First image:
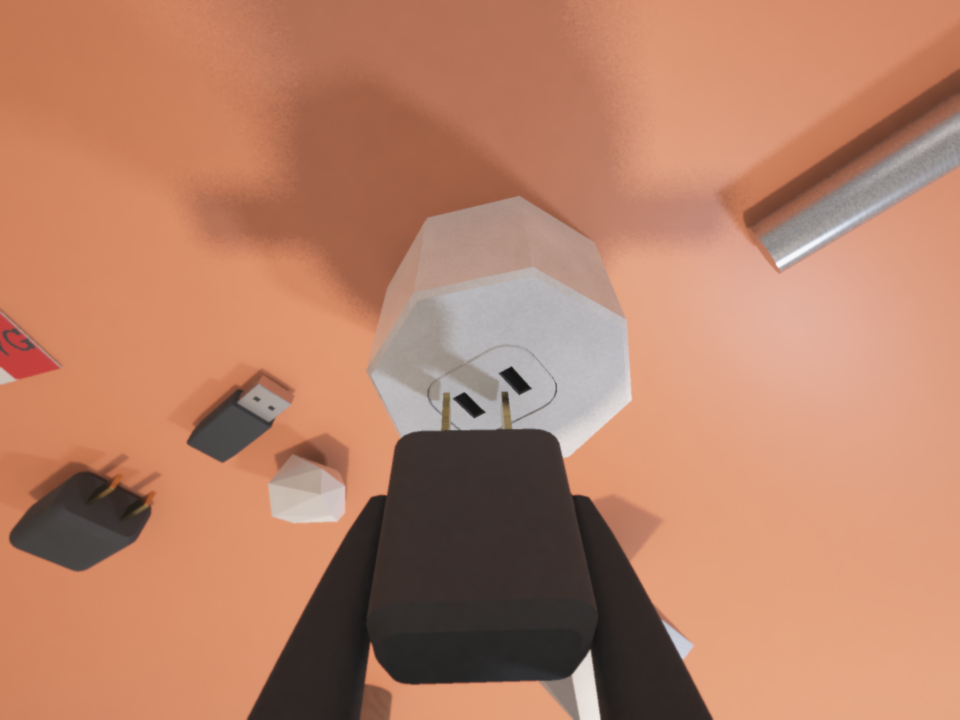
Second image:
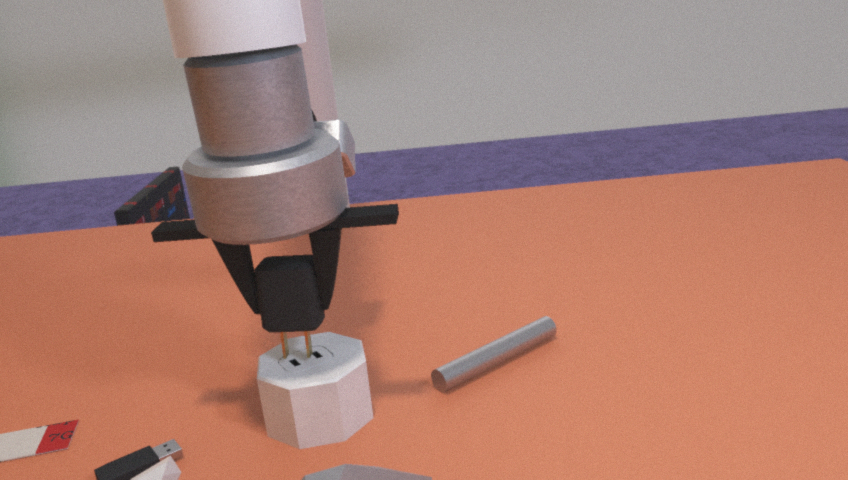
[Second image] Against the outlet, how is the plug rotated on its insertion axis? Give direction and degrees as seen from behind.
Clockwise 36°
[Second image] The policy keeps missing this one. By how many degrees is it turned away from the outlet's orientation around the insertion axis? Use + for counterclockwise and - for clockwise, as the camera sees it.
-36°
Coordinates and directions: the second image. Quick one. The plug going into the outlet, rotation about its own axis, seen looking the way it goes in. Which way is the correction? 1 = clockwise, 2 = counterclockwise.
2
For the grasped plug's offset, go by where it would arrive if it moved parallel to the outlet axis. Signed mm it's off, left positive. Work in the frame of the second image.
3.7 mm
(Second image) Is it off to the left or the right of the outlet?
left
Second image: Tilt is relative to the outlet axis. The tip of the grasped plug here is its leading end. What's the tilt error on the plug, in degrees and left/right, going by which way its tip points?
2° left
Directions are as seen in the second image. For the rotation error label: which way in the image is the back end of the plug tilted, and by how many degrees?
Right, 2°
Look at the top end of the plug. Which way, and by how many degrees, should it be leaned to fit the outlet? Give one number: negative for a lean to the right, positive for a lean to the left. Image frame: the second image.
+2°
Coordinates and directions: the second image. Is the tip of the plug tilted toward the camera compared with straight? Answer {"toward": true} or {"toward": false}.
{"toward": true}
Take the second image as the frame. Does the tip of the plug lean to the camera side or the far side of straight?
It leans to the camera side, by 4°.
